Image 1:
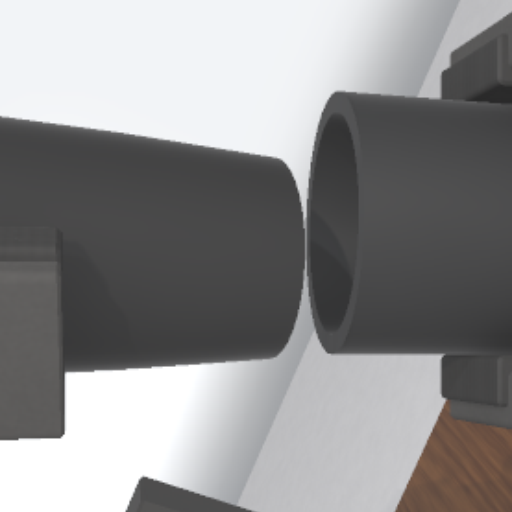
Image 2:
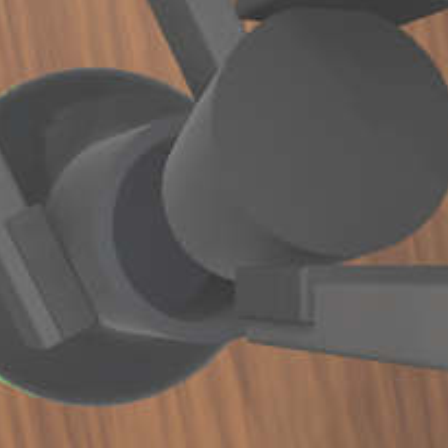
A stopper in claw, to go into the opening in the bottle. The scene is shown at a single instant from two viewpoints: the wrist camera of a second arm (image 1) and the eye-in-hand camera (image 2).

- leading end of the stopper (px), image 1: (269, 258)
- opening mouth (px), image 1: (331, 224)
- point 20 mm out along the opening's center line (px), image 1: (189, 218)
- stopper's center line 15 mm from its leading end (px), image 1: (160, 254)
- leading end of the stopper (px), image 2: (250, 193)
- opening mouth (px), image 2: (209, 226)
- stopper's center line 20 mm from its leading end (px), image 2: (288, 165)
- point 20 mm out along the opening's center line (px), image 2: (251, 222)
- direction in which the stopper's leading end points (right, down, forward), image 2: [-0.28, 0.17, 0.95]
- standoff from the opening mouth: 9.4 mm
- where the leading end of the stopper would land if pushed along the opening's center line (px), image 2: (231, 196)
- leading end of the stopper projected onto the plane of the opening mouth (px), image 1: (335, 260)
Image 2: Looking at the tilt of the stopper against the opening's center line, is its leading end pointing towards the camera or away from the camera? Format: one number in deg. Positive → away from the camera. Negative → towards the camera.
3
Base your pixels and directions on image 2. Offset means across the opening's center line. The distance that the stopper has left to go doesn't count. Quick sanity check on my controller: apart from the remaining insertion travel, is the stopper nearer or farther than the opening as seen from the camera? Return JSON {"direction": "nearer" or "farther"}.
{"direction": "farther"}
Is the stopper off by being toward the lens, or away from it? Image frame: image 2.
Away from the lens, 4.3 mm.
